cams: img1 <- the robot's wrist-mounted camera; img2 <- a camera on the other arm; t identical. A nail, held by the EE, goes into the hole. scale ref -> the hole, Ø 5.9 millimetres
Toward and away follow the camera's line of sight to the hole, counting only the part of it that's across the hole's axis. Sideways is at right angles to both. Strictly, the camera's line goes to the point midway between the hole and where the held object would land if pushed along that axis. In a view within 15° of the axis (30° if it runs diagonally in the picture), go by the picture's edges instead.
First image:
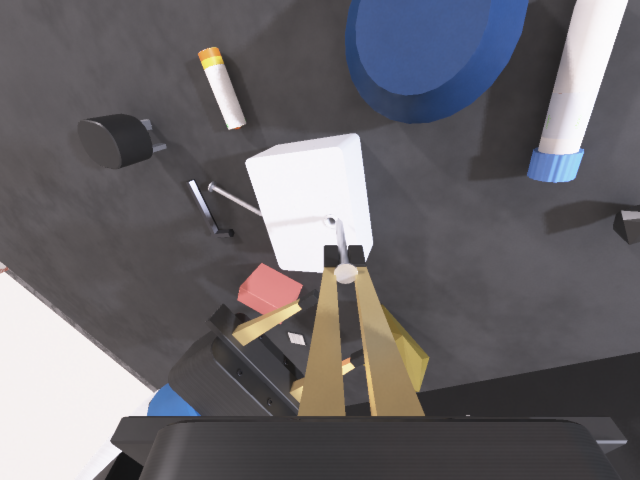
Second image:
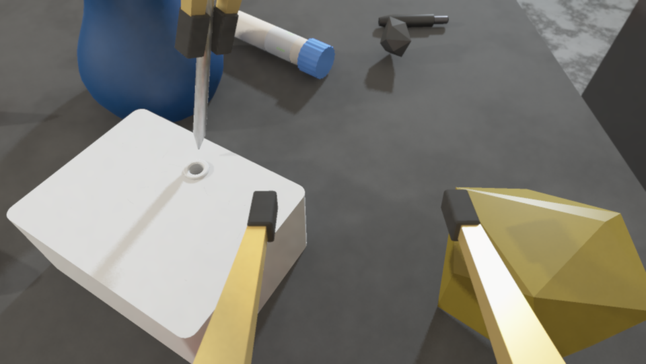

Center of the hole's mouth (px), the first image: (331, 221)
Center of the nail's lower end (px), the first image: (338, 218)
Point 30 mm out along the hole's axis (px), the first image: (313, 245)
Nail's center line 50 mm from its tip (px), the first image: (344, 260)
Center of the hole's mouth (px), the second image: (196, 168)
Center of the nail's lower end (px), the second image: (198, 149)
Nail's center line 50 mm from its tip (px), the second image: (205, 25)
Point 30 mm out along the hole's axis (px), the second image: (177, 112)
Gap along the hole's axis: 2.8 mm
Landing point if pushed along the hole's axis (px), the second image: (200, 153)
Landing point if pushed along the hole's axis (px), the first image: (339, 216)
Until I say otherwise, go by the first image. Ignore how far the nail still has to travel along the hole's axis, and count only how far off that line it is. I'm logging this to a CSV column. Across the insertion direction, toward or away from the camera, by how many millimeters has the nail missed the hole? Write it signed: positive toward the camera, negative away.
7.3
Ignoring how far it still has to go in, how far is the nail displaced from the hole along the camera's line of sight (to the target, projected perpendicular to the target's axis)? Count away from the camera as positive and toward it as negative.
-7.3 mm
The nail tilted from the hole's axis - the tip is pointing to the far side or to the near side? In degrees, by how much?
Far side, 15°
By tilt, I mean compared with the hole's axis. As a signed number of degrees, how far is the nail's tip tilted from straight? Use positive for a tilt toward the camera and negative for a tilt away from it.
-15°
